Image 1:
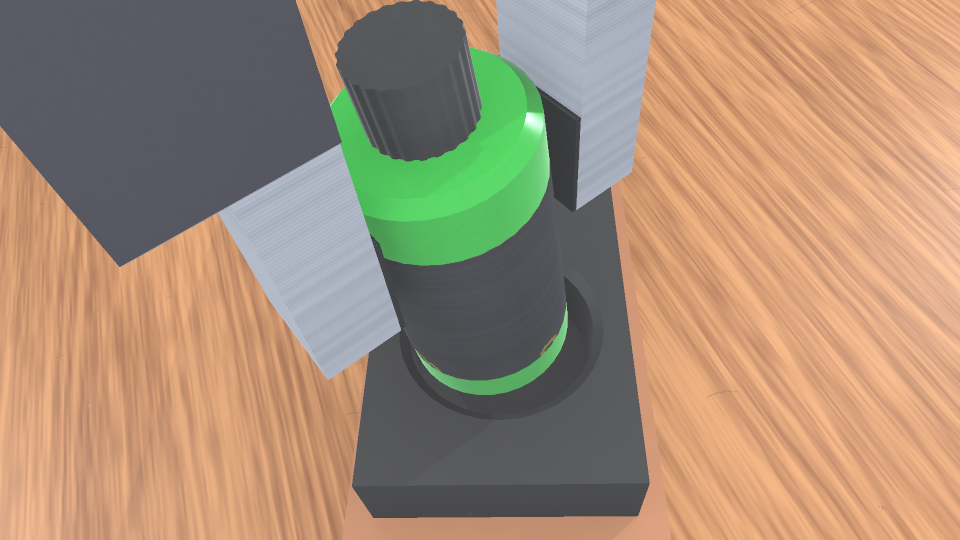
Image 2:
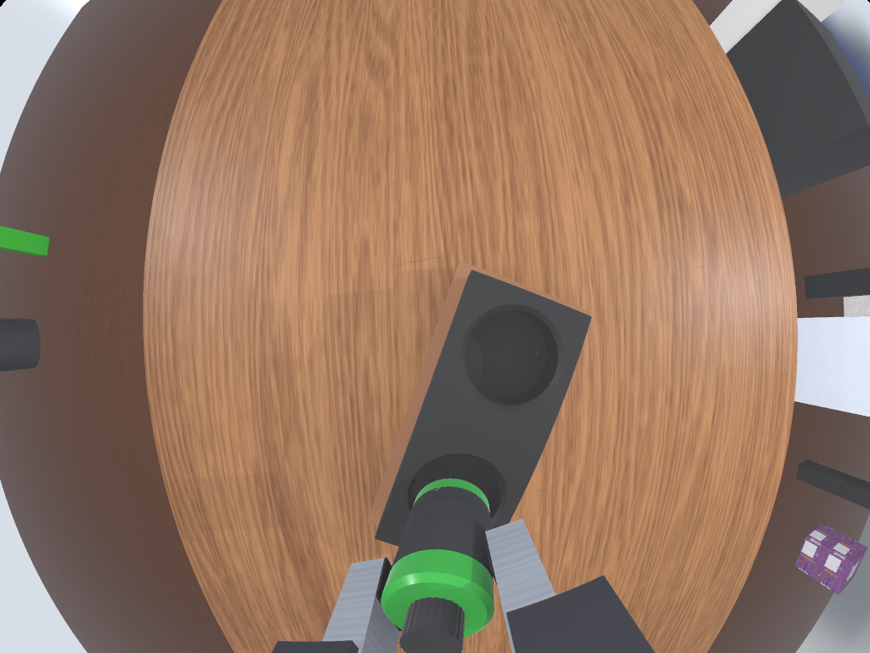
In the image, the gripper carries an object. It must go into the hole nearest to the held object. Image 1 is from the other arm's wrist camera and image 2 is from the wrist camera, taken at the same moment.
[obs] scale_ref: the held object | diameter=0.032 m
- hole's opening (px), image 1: (500,324)
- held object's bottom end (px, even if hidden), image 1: (490,326)
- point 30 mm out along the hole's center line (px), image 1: (491,236)
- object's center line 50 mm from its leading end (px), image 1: (440,168)
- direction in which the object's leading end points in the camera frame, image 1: [0.16, 0.53, 0.83]
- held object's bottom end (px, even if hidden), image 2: (451,508)
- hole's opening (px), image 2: (457,498)
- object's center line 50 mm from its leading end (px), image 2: (440,589)
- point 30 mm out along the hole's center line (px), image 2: (461,537)
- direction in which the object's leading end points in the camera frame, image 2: [0.11, -0.04, 0.99]
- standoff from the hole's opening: 4 mm
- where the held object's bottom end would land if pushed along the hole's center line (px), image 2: (451,503)
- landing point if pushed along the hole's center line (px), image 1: (492,337)
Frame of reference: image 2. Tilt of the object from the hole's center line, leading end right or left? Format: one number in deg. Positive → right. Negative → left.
+6
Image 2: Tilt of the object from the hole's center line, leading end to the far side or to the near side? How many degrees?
near side, 1 deg
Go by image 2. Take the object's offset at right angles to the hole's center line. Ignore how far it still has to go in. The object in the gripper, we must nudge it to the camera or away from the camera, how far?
To the camera, 2 mm.
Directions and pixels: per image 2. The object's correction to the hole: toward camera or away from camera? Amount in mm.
Toward camera, 2 mm.
